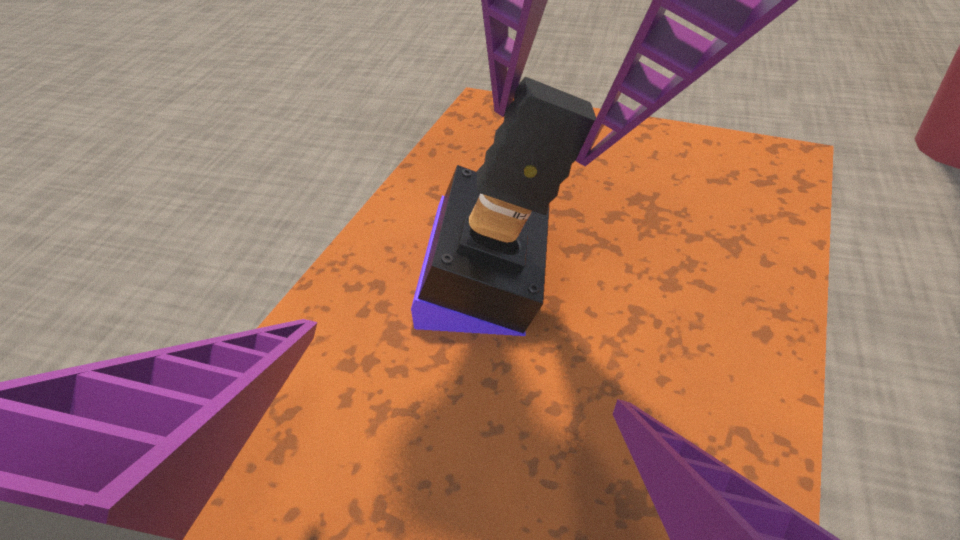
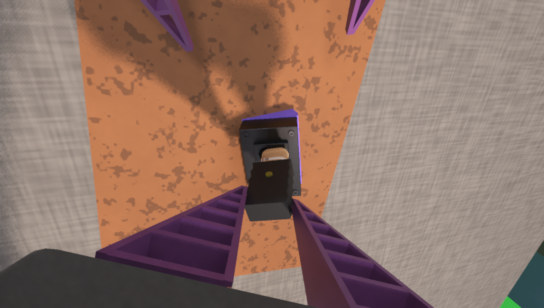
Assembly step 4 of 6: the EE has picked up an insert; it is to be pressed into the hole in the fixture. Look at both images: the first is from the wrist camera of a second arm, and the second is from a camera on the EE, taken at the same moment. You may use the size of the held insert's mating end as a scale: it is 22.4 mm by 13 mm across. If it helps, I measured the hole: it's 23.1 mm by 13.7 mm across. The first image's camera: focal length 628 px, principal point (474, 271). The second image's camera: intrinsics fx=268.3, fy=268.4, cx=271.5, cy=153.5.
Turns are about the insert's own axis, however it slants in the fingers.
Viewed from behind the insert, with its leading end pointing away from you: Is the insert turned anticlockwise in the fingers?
yes
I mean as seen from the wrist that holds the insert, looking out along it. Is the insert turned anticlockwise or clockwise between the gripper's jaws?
anticlockwise
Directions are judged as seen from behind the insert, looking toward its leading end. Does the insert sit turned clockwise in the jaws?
no
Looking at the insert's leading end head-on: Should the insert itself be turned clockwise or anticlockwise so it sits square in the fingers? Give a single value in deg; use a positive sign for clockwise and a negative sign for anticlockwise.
-26
